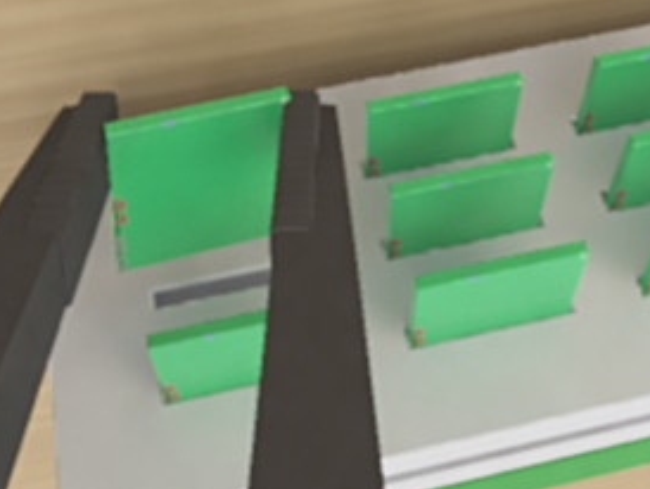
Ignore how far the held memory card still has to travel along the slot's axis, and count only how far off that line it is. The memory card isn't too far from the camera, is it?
Yes, it is.
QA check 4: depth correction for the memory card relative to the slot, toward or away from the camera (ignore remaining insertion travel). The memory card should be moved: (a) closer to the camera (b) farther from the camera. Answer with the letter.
a
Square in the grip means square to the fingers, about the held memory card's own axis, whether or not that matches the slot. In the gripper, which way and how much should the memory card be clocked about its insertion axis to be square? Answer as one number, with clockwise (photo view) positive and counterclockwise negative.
19°
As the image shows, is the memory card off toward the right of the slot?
No
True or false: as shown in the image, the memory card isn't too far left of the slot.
False
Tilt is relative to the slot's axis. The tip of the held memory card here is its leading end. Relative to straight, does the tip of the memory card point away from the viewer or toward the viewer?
toward
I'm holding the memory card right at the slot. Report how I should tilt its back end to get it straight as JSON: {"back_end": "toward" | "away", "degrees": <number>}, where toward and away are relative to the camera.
{"back_end": "toward", "degrees": 6}
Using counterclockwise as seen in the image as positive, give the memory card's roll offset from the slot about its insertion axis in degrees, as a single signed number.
6
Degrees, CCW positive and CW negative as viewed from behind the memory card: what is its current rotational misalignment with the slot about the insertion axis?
6°
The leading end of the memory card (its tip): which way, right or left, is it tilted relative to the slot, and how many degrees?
Left, 8°
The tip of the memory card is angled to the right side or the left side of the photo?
It is angled to the left side.
